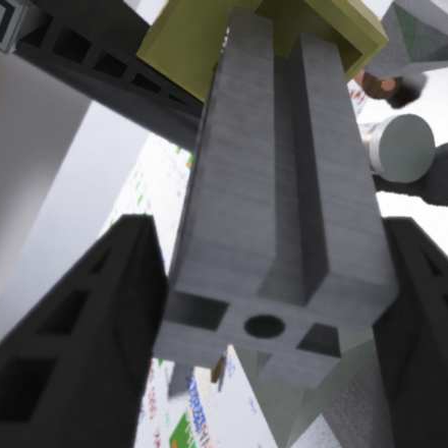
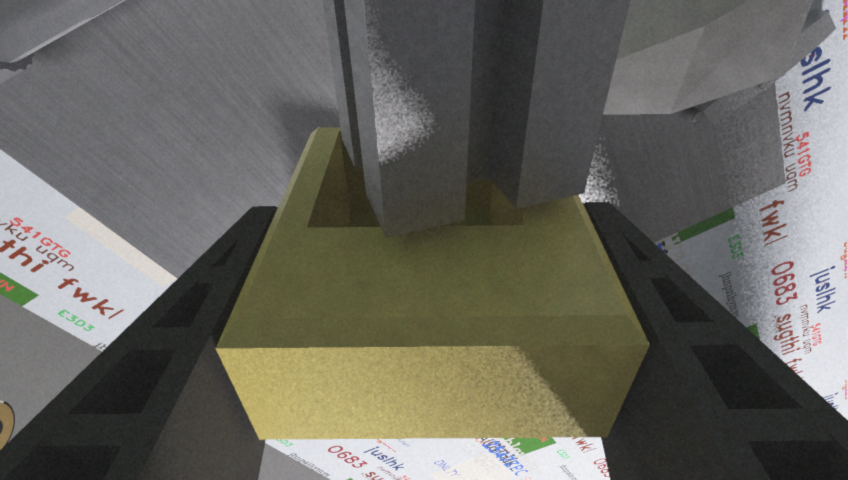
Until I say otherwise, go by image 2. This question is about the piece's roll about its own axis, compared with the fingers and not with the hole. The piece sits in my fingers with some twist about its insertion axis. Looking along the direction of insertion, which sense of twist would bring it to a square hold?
Counterclockwise

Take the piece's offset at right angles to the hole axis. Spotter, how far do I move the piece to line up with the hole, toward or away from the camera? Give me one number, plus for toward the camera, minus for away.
-2.3 mm

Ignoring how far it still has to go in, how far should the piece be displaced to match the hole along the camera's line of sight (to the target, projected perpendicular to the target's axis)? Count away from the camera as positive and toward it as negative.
+2.3 mm

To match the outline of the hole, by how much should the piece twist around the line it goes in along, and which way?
Clockwise, 19°.

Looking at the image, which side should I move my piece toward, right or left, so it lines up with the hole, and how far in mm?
Left, 5.7 mm

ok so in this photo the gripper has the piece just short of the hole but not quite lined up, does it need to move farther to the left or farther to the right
farther to the left

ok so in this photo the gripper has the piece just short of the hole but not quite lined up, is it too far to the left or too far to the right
too far to the right
